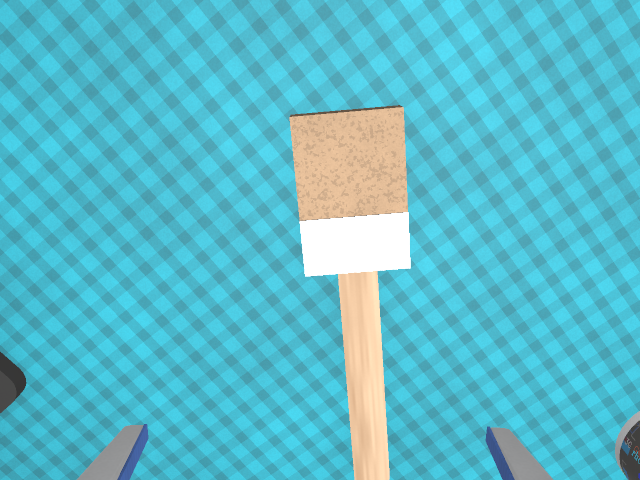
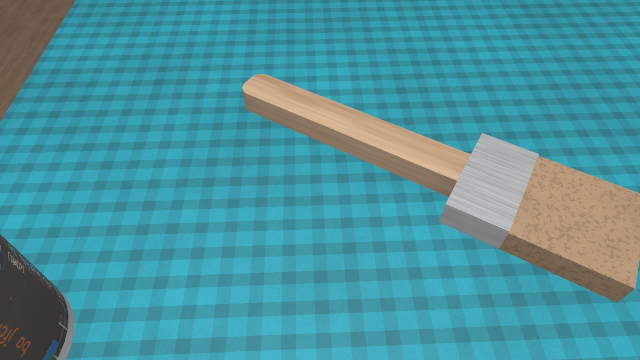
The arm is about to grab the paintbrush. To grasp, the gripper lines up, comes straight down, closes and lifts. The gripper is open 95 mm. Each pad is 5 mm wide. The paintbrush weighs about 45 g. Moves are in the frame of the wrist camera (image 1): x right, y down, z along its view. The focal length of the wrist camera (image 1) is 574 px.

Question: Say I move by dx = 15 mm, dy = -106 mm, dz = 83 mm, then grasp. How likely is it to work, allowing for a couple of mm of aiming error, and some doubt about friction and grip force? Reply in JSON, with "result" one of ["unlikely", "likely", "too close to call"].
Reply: {"result": "likely"}

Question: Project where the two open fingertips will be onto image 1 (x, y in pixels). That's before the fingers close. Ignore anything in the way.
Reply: [241, 116] and [464, 118]

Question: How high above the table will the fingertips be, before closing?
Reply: 8 mm

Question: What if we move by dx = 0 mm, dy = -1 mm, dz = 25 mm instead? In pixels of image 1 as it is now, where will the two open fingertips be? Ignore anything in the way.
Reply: [170, 403] and [464, 406]

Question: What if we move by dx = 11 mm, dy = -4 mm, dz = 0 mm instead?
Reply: [188, 418] and [526, 421]

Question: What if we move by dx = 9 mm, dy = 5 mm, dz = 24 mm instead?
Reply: [198, 423] and [492, 425]

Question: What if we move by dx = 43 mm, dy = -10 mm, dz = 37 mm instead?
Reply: [303, 367] and [578, 369]

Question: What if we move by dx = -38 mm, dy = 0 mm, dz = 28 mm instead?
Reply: [57, 402] and [345, 404]

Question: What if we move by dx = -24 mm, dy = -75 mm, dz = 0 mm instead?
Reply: [62, 164] and [400, 167]
